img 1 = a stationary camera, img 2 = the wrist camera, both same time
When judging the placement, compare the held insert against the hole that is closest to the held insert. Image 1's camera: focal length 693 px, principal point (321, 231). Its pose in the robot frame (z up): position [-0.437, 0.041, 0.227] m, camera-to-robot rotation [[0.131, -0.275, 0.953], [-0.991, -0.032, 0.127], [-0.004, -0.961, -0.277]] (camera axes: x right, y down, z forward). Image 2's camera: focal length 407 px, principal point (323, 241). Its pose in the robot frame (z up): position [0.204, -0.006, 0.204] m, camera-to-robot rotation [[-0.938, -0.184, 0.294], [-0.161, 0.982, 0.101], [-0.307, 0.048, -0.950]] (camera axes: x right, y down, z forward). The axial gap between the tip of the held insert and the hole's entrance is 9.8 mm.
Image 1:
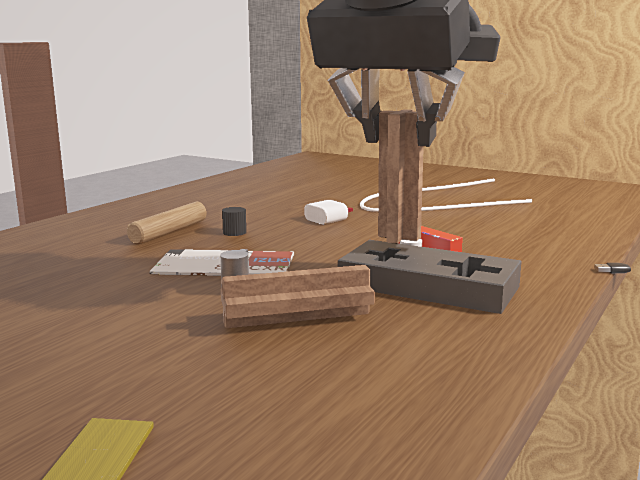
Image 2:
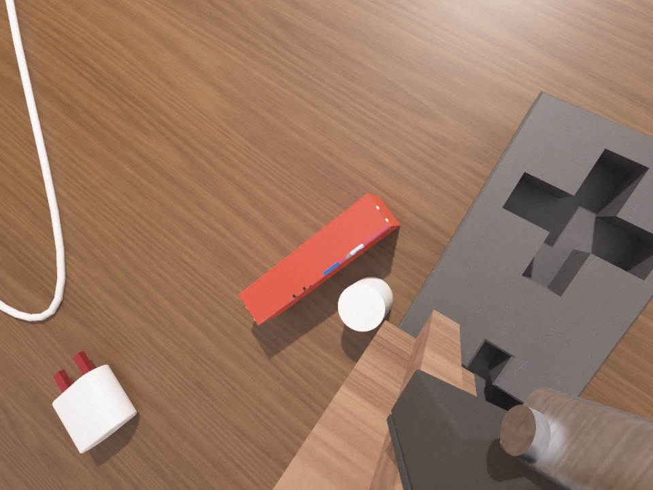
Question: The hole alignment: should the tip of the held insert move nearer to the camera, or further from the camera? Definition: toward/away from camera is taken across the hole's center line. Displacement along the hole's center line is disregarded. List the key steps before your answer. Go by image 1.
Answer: Image 1: tip at (399, 238), hole at (386, 254)
Image 2: tip at (421, 356), hole at (472, 388)
Let g be the gap along the axis, d the offset away from image 1's camera, and s the offset to the right in image 1
s ≈ 11.4 mm
In image 1 it looks 16.0 mm out along the axis: 0.95 g + 0.31 d = 16.0
In image 2 it looks -18.3 mm across the axis (right is positive): -0.97 d + 0.26 s = -18.3
Solving: g = 9.7 mm, d = 21.9 mm
So: Nearer
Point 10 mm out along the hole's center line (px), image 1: (387, 244)
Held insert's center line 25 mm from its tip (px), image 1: (399, 212)
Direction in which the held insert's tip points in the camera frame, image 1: [0.01, 0.96, 0.28]
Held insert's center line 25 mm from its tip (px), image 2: (416, 379)
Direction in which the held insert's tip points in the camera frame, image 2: [0.30, -0.06, 0.95]
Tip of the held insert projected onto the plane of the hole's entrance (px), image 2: (423, 349)
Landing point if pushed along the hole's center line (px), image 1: (399, 247)
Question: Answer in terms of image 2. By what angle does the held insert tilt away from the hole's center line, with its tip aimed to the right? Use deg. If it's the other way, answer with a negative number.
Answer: 0
